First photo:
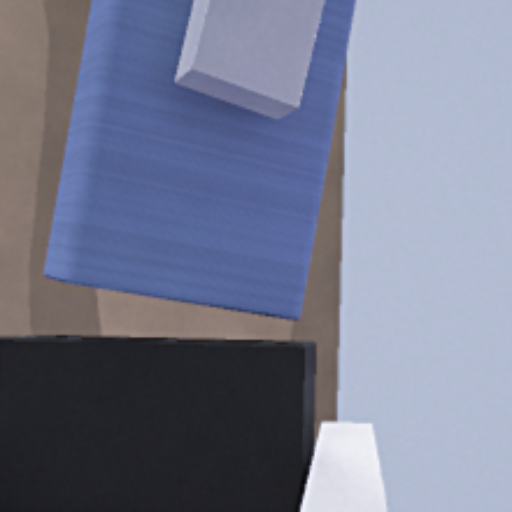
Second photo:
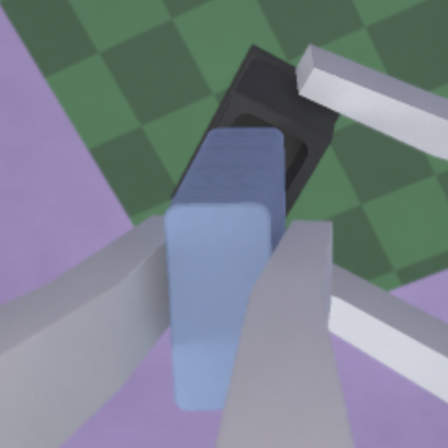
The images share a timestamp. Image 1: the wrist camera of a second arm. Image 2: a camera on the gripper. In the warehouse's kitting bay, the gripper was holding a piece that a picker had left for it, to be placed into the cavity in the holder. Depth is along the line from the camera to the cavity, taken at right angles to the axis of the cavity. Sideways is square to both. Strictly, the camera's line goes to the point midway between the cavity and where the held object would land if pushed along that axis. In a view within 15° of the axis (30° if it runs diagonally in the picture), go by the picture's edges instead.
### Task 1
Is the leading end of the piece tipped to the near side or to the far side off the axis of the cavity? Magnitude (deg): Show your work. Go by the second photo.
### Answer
If it were straight, the piece would be seen about 28° from end-on
It's seen about 20° from end-on
Its tail end leans 28 - 20 = 8° to the near side, so its leading end points to the far side
Answer: Far side, 8 degrees
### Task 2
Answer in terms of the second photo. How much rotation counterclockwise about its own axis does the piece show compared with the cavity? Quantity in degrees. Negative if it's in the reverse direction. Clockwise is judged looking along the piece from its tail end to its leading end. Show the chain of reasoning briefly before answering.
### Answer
Across its leading end, its midline runs from (209, 208) to (285, 206)
Matched to the cavity, that would run from (213, 190) to (281, 223)
So it's rolled about 29° counterclockwise
Answer: 29
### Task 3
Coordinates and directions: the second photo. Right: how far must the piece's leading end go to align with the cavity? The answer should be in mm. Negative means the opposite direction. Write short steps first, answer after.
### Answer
Leading end at (247, 207), cavity at (239, 194)
Gap along the axis ≈ 4.8 mm
Pushed straight in, it lands at (252, 195)
Its miss has a component of 12.1 px right
Scale that way ≈ 5.56 px/mm
Offset = 12.1 / 5.56 = 2.2 mm
Answer: -2.2
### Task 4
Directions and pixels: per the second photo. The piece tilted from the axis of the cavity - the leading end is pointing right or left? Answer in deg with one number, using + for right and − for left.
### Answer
-2
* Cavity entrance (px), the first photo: (167, 339)
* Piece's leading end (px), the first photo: (173, 299)
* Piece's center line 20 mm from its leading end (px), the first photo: (202, 134)
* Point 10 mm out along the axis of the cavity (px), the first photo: (169, 256)
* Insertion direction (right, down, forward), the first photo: [-0.02, 1.00, -0.02]
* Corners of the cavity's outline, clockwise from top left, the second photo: (240, 108), (313, 146), (238, 274), (168, 240)
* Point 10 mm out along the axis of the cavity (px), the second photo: (229, 220)
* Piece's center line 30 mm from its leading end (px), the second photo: (229, 279)
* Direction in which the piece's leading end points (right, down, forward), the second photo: [-0.08, -0.22, 0.97]
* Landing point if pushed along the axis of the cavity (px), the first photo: (172, 339)
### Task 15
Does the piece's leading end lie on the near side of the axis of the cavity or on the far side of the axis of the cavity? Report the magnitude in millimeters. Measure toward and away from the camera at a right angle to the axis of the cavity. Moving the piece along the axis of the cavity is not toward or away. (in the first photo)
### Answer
Near side, 2.2 mm
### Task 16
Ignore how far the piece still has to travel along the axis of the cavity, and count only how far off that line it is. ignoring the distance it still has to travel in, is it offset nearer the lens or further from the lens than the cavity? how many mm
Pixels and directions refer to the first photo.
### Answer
nearer the lens, 2.2 mm
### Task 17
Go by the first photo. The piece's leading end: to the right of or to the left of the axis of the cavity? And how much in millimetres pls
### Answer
Right, 0.6 mm
